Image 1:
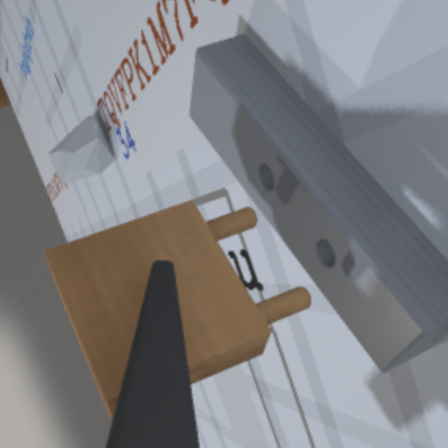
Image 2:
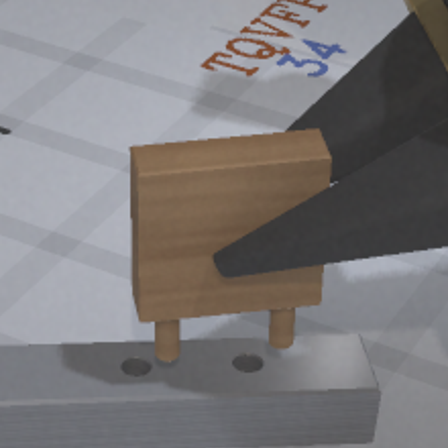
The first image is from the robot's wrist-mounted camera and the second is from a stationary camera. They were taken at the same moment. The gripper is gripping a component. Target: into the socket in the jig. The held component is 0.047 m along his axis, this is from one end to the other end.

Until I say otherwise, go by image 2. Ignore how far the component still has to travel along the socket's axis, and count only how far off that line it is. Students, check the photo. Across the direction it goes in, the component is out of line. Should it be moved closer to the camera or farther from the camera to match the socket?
Farther

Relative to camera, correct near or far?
Far

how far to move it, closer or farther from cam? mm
farther, 2.9 mm

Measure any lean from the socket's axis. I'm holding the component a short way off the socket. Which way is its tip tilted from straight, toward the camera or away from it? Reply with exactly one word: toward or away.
away

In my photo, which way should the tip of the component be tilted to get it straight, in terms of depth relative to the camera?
Toward the camera

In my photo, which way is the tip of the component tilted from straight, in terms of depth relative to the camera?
Away from the camera

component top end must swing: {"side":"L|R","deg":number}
{"side":"R","deg":3}

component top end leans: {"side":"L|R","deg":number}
{"side":"L","deg":3}

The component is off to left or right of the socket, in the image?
Right

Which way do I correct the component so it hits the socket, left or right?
left
